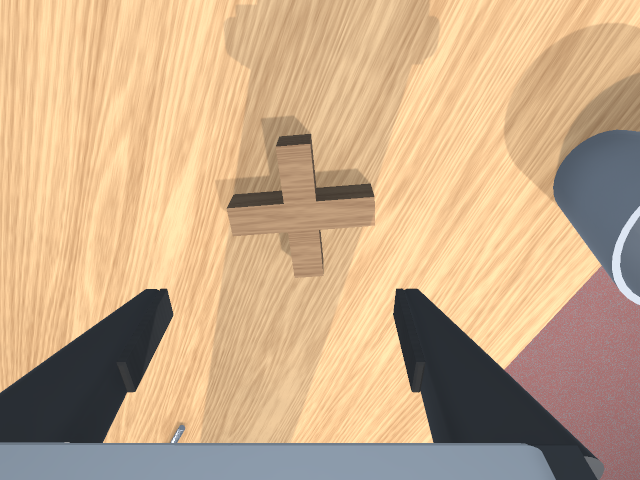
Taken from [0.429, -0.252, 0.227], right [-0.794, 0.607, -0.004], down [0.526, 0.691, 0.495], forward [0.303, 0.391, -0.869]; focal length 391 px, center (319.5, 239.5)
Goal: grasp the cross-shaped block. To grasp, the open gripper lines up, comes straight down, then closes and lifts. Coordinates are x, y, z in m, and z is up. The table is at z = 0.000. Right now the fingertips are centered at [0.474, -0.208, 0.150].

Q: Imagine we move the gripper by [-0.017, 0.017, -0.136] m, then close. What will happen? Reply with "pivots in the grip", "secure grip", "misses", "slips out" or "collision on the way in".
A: collision on the way in

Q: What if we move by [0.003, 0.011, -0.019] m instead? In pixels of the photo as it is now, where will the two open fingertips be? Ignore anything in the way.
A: [212, 289] and [395, 289]

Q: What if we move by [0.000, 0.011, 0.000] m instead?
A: [202, 327] and [416, 327]

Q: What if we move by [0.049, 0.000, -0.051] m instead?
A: [131, 279] and [270, 278]

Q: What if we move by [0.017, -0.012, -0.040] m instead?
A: [150, 228] and [314, 228]
